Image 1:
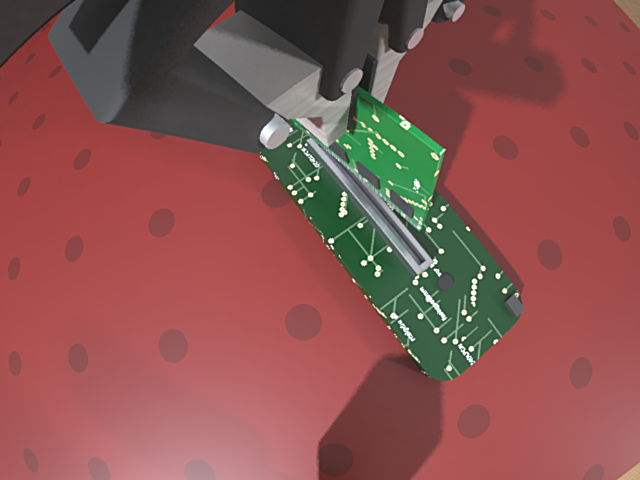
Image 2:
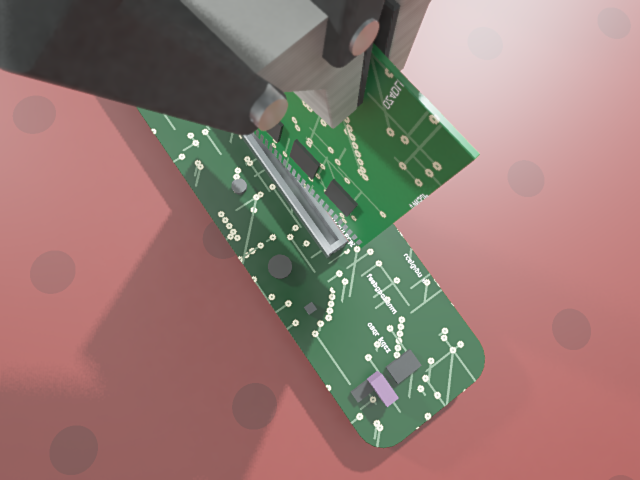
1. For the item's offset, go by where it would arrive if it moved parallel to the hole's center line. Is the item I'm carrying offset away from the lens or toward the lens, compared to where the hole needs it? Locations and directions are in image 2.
It's offset toward the lens.

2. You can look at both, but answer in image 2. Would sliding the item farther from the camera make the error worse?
No

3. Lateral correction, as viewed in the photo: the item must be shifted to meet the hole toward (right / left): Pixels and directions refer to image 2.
Left

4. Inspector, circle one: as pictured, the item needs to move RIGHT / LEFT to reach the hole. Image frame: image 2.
Left

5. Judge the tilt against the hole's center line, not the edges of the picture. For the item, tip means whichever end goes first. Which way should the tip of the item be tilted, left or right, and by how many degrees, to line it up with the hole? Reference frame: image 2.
Right, 9 degrees

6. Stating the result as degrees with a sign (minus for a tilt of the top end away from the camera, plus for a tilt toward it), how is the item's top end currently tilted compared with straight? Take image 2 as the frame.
-5°

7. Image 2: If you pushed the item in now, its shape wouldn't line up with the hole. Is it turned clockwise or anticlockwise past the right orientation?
It's turned anticlockwise past it.

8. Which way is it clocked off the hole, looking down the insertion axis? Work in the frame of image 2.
Counterclockwise
